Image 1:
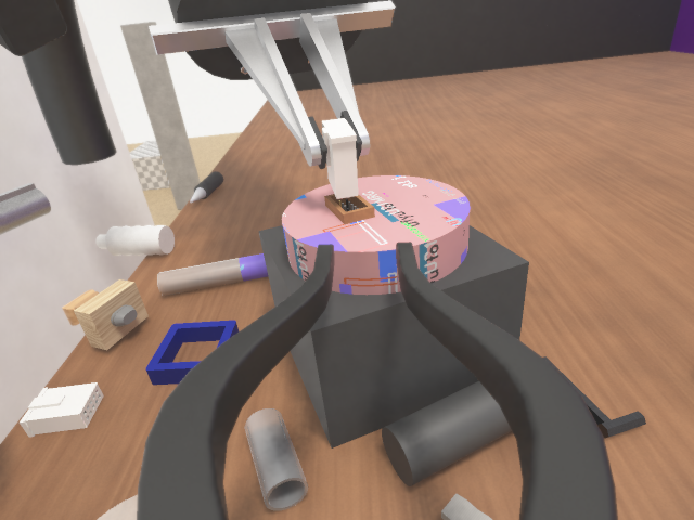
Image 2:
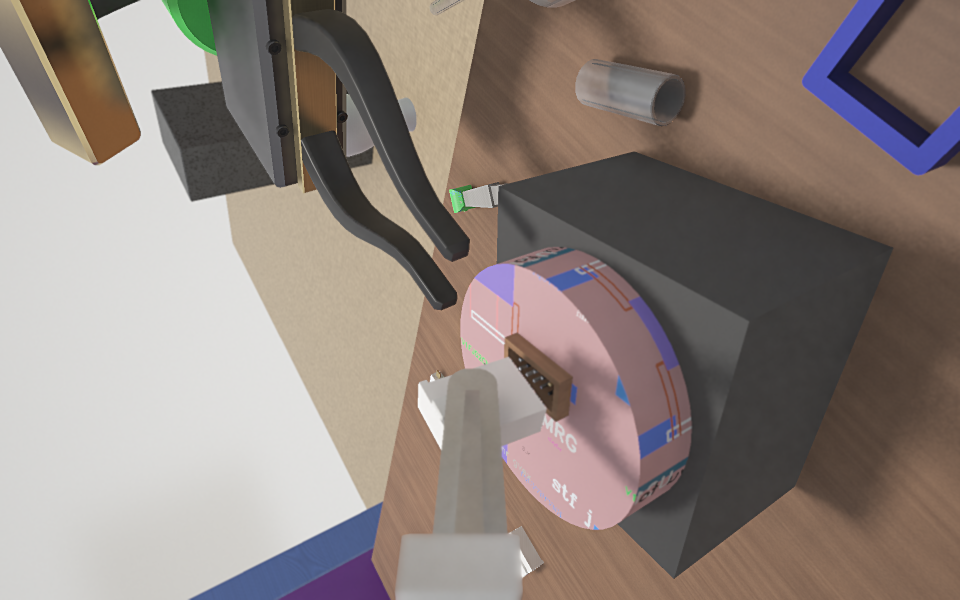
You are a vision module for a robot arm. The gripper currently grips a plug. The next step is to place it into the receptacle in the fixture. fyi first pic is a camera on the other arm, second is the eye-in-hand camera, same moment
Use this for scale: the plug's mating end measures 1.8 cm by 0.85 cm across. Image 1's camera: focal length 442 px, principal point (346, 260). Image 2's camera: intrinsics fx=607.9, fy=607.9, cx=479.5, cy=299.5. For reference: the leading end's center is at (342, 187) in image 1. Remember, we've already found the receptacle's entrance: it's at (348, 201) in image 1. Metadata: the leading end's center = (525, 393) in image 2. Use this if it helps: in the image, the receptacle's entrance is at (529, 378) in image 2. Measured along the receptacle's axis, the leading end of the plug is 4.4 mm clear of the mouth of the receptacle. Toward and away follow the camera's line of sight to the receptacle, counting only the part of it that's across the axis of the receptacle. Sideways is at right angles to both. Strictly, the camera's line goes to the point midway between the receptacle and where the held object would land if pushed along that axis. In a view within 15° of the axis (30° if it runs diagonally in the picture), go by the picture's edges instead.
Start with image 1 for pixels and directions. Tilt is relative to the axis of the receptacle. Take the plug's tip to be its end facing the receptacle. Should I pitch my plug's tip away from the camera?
No.
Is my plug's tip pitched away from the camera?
Yes.
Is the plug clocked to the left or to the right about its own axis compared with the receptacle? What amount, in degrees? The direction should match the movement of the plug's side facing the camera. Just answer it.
9.7 deg left
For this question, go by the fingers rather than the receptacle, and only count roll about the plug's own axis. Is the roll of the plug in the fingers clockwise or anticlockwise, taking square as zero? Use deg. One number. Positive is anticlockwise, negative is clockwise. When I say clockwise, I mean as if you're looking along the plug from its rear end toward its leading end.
-9.6
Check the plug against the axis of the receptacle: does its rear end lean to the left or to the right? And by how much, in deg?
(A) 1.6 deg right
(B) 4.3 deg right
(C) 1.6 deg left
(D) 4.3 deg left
A
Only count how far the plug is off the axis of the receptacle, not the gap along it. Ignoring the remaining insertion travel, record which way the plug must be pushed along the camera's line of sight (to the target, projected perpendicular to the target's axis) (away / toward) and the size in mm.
Toward, 3.7 mm
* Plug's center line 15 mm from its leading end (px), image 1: (340, 152)
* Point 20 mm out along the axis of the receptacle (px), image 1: (343, 151)
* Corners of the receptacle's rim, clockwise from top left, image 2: (508, 346), (554, 384), (551, 412), (507, 373)
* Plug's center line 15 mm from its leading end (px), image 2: (471, 412)
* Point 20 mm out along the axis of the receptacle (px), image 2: (463, 408)
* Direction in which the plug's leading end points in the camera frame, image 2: [0.88, -0.24, 0.40]
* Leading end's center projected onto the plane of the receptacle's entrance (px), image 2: (539, 386)
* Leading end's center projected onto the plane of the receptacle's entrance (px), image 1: (344, 198)
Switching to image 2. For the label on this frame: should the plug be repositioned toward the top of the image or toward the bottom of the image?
Top
